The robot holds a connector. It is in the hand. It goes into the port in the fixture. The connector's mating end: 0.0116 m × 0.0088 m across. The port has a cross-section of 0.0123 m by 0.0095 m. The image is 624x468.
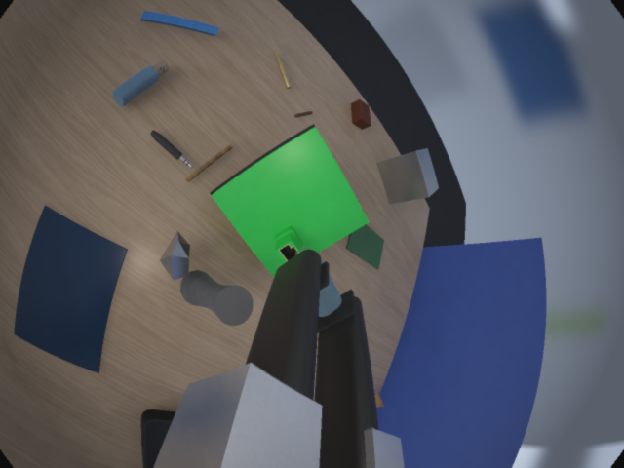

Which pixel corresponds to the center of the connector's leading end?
[305, 255]
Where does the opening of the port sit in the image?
[288, 253]
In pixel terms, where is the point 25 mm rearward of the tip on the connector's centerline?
[311, 270]
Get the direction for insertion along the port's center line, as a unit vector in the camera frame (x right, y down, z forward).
[-0.11, -0.37, 0.92]
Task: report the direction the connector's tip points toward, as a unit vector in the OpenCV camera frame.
[-0.15, -0.27, 0.95]
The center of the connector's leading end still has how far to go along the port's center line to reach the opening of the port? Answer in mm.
9 mm
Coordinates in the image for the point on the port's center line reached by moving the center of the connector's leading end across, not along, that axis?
[289, 259]
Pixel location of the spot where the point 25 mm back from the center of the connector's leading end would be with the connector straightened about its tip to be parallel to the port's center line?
[309, 275]
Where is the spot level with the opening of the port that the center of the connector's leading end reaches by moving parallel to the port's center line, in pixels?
[304, 249]
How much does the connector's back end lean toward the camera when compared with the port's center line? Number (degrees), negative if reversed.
6
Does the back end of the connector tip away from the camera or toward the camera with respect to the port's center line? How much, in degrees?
6° toward
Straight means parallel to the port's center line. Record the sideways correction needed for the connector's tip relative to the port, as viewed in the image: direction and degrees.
Right, 3°
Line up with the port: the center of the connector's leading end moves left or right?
Left
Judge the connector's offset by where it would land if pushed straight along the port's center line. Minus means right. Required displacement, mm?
11 mm
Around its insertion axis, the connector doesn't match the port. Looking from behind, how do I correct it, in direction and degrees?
Clockwise by 8°
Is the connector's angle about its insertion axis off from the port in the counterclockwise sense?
Yes.
